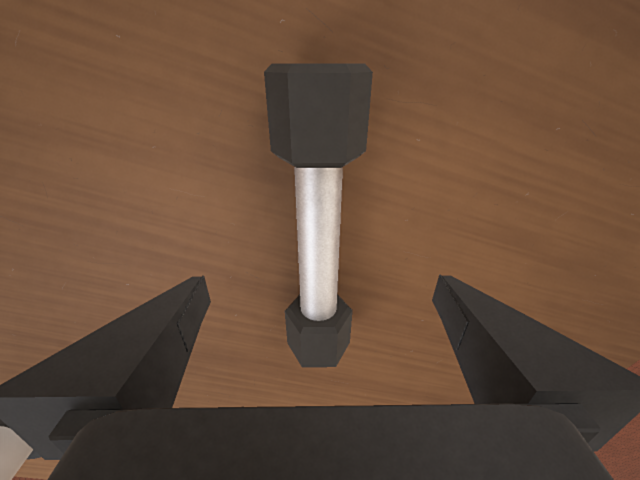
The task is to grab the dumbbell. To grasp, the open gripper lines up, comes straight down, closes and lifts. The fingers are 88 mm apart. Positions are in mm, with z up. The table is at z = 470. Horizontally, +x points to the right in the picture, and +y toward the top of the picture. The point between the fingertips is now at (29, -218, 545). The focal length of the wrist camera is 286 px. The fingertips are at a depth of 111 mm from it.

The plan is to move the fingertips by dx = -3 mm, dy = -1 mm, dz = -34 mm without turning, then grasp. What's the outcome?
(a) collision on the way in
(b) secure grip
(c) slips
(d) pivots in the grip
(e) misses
e

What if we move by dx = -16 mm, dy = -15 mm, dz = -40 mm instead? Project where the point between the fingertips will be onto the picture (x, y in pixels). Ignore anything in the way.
(289, 259)

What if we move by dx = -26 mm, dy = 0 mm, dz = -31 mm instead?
(265, 246)

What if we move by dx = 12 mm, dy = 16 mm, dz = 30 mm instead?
(370, 318)

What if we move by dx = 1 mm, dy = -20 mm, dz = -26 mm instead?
(322, 285)
